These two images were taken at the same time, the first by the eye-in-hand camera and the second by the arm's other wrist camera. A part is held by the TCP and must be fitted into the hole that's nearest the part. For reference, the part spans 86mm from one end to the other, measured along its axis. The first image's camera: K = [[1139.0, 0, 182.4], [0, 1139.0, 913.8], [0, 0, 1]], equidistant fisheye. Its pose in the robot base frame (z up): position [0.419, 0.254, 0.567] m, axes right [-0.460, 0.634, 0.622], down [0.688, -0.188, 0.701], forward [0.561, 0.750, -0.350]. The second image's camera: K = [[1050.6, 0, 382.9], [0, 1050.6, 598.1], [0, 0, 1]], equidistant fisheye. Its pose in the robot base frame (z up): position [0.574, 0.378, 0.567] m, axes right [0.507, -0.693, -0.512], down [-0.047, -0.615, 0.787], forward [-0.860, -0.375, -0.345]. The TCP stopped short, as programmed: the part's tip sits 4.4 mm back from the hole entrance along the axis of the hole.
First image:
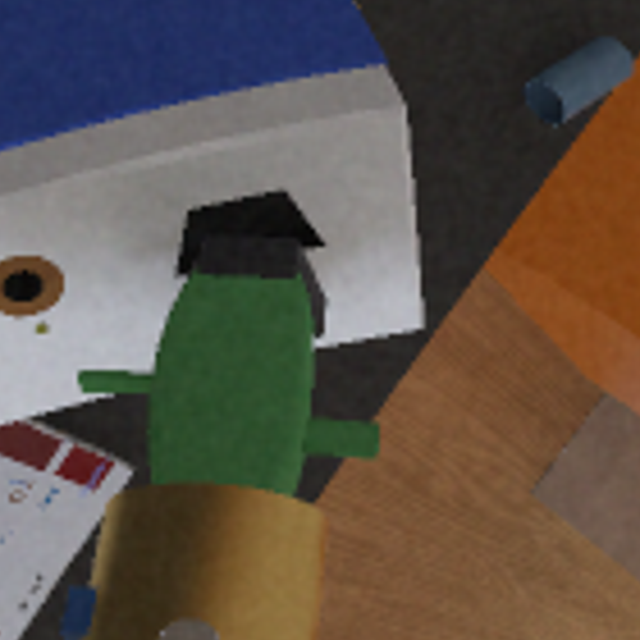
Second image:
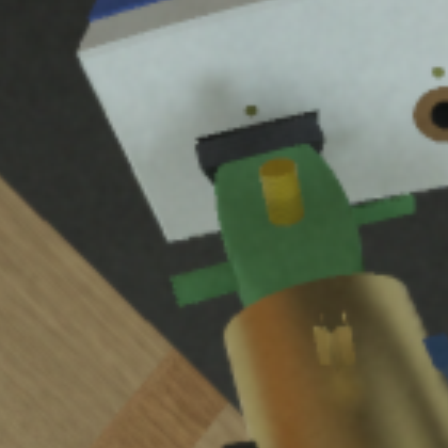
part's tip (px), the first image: (253, 262)
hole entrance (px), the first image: (243, 230)
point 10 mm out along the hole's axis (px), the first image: (256, 275)
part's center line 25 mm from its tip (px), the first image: (233, 395)
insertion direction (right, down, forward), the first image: [-0.13, -0.94, 0.31]
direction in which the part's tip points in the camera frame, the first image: [0.13, -0.95, 0.27]
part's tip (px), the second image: (259, 153)
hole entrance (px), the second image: (266, 150)
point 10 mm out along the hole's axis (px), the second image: (261, 184)
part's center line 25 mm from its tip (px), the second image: (288, 237)
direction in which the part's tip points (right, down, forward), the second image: [-0.26, -0.79, 0.55]
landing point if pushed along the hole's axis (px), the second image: (261, 139)
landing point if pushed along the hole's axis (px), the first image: (247, 243)

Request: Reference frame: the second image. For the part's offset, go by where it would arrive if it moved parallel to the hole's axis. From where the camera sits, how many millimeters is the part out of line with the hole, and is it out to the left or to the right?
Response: 1.2 mm, to the left

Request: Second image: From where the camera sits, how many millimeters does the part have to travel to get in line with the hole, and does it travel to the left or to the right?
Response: 1.2 mm, to the right

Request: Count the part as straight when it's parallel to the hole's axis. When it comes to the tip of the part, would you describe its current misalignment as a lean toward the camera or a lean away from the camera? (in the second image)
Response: Away

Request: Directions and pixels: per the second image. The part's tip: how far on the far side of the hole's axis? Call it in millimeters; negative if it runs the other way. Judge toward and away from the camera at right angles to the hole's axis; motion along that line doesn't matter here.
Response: -2.2

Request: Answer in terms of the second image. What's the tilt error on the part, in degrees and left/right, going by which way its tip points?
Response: 14° left

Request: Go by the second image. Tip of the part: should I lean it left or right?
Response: Right.

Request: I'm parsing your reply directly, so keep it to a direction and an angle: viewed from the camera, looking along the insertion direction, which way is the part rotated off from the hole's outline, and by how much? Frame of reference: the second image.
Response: clockwise 8°

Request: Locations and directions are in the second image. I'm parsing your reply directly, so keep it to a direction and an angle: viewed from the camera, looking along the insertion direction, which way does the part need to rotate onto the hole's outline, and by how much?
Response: counterclockwise 8°
